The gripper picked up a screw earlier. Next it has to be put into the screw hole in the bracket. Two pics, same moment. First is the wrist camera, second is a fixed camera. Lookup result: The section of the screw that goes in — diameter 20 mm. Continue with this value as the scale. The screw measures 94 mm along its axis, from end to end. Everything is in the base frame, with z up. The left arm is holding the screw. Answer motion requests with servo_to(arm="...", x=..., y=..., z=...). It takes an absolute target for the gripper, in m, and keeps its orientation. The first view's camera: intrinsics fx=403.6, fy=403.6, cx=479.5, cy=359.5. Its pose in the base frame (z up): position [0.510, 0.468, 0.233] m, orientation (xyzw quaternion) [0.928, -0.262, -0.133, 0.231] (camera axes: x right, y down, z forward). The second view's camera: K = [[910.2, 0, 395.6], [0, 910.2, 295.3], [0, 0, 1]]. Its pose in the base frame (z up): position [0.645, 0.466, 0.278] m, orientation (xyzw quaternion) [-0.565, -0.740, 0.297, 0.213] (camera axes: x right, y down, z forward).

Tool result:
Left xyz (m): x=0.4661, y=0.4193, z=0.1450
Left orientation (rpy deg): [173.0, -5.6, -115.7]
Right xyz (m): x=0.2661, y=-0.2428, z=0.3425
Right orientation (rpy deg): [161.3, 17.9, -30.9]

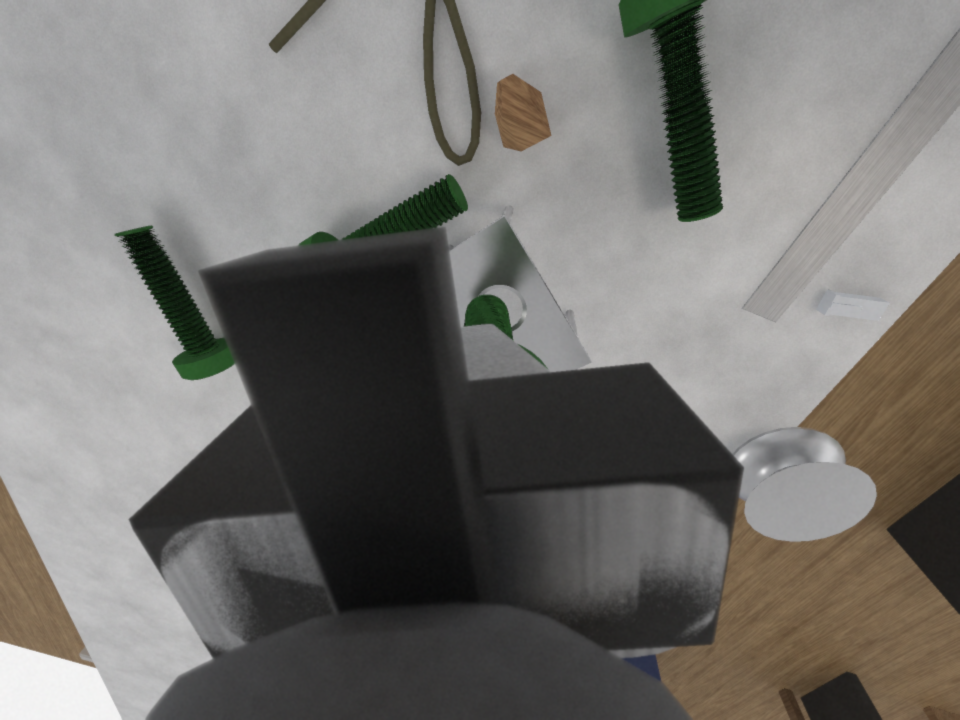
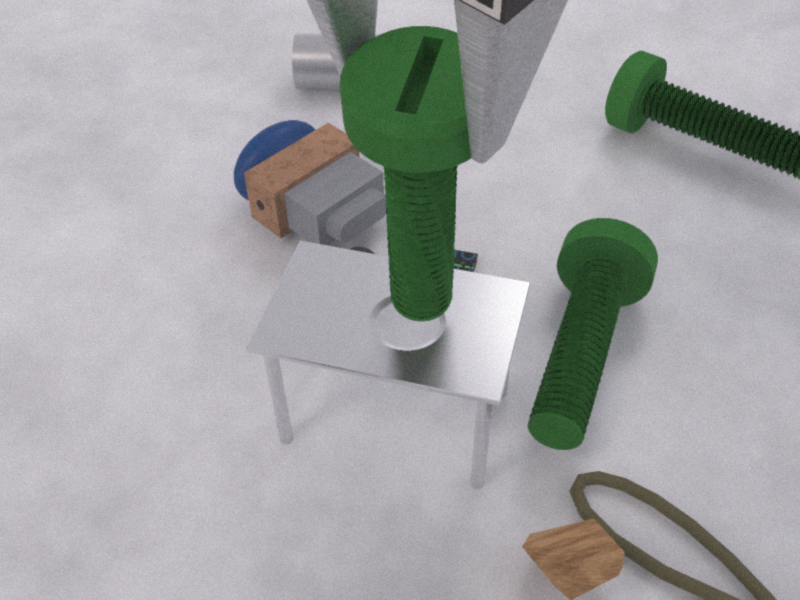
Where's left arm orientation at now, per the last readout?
[173.0, -5.6, -115.7]
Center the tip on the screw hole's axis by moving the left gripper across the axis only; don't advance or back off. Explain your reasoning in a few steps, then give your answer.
Now at x=0.4661, y=0.4193, z=0.1450
Move by x=0.0039, y=-0.0037, z=0.0000
x: 0.4661 + 0.0039 = 0.4700
y: 0.4193 - 0.0037 = 0.4156
z: 0.1450 + 0.0000 = 0.1450
=> servo_to(arm="left", x=0.4700, y=0.4156, z=0.1450)
